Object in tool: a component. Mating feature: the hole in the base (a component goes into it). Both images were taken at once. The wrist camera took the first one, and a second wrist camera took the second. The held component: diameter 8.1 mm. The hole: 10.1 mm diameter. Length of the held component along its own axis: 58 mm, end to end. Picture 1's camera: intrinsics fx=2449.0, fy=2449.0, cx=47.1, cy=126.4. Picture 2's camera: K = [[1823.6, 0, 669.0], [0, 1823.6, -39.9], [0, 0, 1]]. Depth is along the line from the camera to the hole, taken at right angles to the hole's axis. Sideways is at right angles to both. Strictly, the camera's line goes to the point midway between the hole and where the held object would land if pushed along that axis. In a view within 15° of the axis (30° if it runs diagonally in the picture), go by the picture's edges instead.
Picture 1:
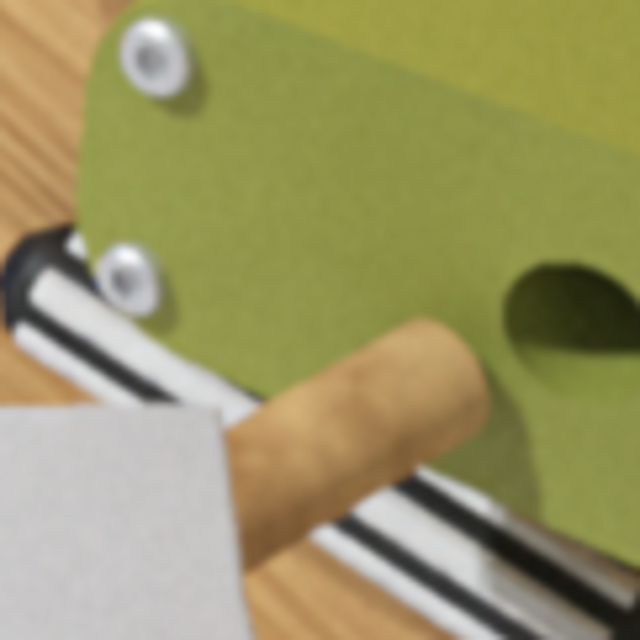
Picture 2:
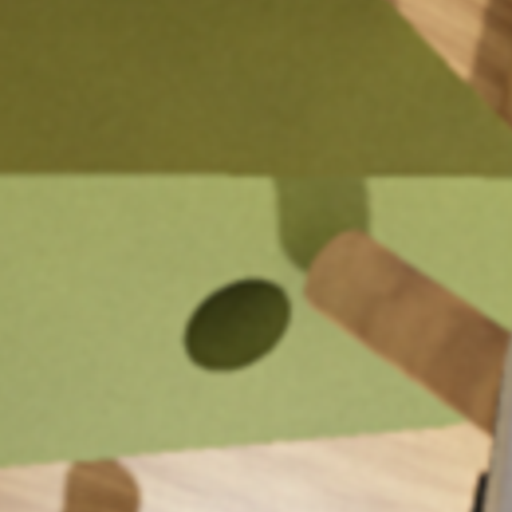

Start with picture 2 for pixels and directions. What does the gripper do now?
Swing the component's rear end 15.6° to the left and 9.7° toward the viewer, pivoting on its tip. Move the component 9.9 mm to the left. Then slide it straight in.
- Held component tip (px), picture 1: (440, 378)
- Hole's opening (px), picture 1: (578, 333)
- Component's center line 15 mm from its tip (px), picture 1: (269, 480)
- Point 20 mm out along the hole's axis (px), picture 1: (441, 513)
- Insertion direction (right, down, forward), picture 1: [0.54, -0.44, 0.72]
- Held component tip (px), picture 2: (338, 270)
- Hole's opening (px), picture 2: (238, 325)
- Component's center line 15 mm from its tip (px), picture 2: (455, 352)
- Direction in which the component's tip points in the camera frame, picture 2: [-0.76, -0.38, 0.52]
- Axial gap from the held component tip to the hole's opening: 1.4 mm
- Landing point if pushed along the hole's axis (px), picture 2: (332, 262)
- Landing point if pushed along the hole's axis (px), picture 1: (450, 367)
